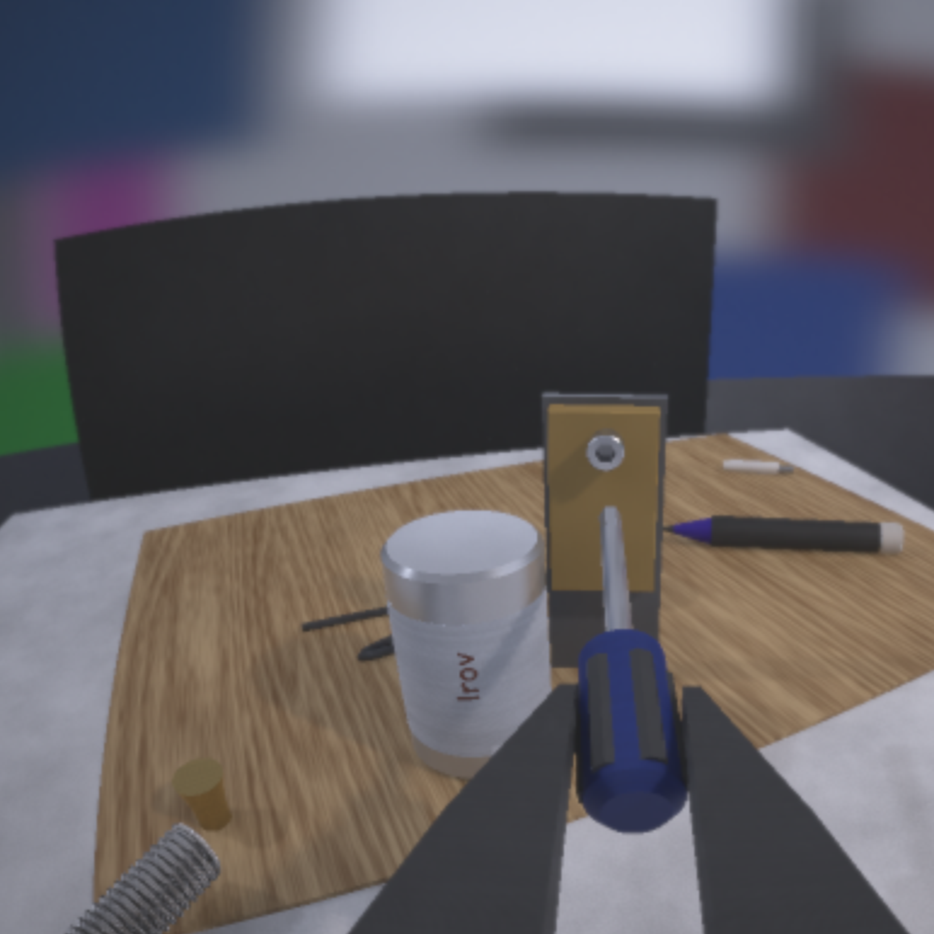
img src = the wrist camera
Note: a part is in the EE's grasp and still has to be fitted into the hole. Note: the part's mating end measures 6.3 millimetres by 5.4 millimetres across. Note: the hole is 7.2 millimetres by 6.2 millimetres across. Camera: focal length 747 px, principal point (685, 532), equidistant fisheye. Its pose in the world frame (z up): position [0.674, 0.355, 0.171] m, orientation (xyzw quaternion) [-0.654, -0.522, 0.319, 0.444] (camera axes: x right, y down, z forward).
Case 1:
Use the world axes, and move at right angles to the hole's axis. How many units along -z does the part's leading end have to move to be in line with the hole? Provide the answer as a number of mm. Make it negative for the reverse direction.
-8.4

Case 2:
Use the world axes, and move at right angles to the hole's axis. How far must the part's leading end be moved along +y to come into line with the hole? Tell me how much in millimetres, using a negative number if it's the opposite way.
-2.6

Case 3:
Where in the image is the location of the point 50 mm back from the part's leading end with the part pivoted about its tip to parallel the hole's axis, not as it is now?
(602, 597)

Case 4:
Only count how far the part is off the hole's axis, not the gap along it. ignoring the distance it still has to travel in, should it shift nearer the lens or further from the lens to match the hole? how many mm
nearer the lens, 8.1 mm

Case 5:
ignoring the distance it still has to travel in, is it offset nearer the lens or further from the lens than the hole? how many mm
further from the lens, 8.1 mm

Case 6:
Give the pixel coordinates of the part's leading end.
(609, 514)

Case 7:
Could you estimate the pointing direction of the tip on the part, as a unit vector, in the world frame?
[-0.98, 0.12, 0.15]

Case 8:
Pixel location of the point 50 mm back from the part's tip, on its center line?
(618, 624)

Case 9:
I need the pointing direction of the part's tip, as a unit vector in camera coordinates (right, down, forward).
[-0.12, -0.54, 0.83]

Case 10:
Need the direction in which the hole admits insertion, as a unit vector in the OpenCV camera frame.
[-0.06, -0.40, 0.91]

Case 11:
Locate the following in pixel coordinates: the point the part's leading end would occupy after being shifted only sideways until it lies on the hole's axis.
(600, 487)

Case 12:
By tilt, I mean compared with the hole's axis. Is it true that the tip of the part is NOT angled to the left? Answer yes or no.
no

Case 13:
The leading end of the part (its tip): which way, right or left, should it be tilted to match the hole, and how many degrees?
Right, 5°

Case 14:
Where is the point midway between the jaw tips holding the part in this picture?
(629, 703)

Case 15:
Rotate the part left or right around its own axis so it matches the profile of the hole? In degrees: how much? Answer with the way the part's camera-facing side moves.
Can't tell exactly from this view: somewhere between 12° left and 20° right. I'd look again from closer, or from another side.

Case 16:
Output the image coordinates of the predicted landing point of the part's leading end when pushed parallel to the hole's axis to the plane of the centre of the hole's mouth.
(613, 477)

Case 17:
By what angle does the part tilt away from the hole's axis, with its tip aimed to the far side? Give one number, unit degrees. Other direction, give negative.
-8

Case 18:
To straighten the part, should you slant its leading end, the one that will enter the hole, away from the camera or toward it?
away

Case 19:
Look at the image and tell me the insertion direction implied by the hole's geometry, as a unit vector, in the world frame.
[-0.98, 0.19, 0.00]

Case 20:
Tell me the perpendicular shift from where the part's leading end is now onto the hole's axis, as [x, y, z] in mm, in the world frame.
[-0.5, -2.6, 8.4]

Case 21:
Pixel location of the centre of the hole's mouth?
(605, 453)
